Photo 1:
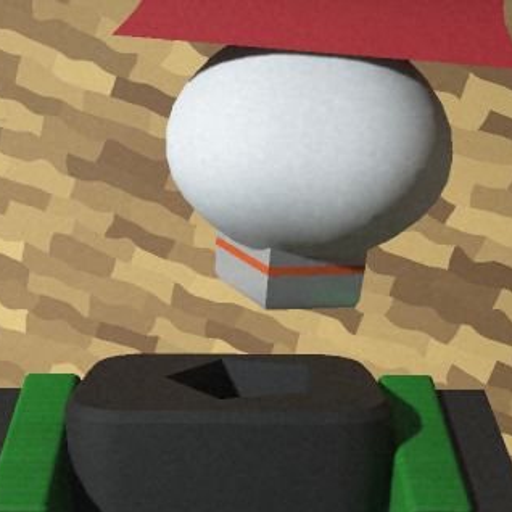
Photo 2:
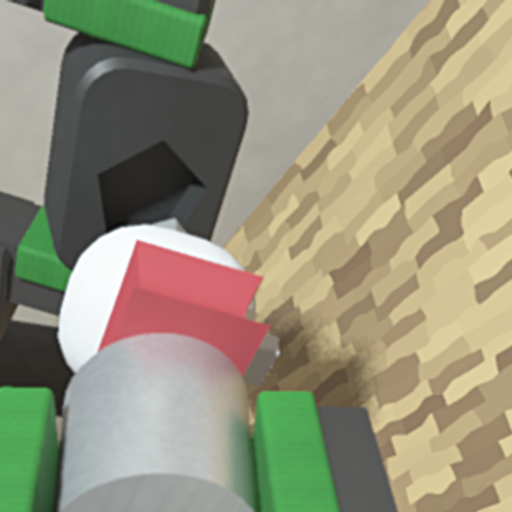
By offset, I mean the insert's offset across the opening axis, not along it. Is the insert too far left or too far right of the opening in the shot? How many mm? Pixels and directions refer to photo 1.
Right, 5.9 mm
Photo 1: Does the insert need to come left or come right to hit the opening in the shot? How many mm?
Left, 5.9 mm
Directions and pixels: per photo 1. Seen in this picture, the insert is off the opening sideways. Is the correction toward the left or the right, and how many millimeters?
Toward the left, 5.9 mm
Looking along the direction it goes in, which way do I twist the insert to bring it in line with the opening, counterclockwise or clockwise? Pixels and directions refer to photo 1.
Twist it 5° counterclockwise.
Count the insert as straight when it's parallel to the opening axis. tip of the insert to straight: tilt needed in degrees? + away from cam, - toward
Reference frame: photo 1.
-12°
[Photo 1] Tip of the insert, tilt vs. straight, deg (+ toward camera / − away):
-12°
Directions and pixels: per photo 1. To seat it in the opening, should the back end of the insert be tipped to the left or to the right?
left
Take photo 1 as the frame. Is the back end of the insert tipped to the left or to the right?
right
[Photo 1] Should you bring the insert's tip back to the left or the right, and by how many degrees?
The right, 4°
